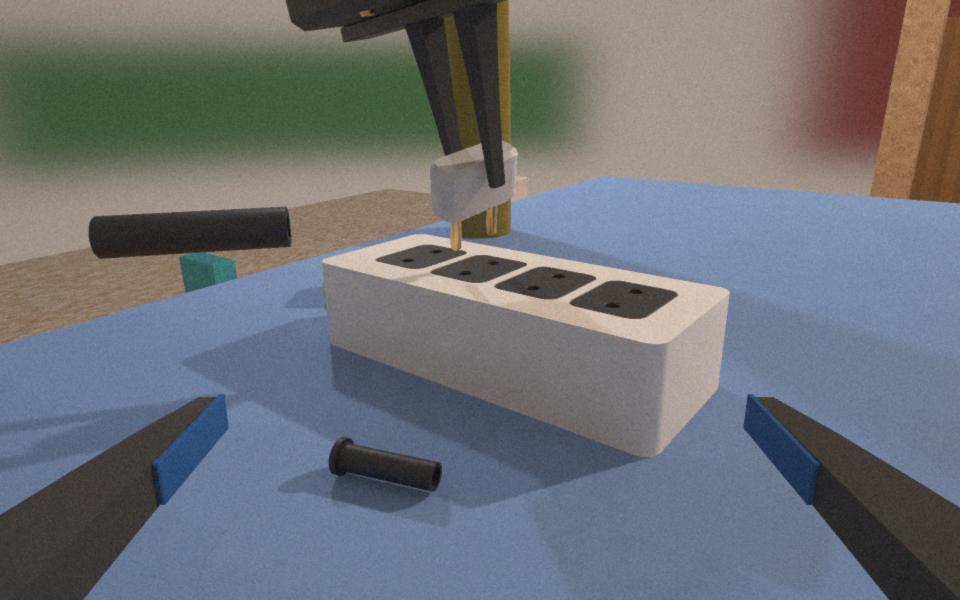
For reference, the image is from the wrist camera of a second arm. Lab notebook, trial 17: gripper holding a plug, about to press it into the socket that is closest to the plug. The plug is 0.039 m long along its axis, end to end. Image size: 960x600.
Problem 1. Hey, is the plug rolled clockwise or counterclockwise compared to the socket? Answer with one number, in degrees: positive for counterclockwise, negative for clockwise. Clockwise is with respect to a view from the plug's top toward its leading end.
-12
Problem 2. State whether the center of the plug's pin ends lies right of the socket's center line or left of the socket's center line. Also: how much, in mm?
2 mm left
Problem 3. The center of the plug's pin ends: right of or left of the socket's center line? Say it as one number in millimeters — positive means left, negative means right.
2
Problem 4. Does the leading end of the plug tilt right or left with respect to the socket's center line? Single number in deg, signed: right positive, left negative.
-1
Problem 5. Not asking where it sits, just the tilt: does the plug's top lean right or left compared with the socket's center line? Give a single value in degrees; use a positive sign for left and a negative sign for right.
-1
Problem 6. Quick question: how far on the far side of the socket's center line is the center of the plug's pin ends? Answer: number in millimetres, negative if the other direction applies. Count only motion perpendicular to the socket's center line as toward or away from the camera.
-4
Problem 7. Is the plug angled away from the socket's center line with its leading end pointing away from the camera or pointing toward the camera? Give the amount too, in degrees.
20 degrees away
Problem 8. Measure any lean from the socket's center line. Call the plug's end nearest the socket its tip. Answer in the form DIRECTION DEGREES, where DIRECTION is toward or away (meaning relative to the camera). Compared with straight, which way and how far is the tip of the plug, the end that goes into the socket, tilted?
away 20
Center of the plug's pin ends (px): (474, 240)
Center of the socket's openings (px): (479, 267)
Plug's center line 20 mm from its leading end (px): (474, 198)
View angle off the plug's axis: 56 degrees
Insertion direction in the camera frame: [0.01, 0.94, 0.33]
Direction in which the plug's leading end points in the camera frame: [-0.02, 0.77, 0.64]
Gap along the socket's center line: 13 mm
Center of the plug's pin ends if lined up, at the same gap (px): (478, 237)
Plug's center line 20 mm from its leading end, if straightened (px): (473, 192)
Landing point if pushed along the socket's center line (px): (474, 270)
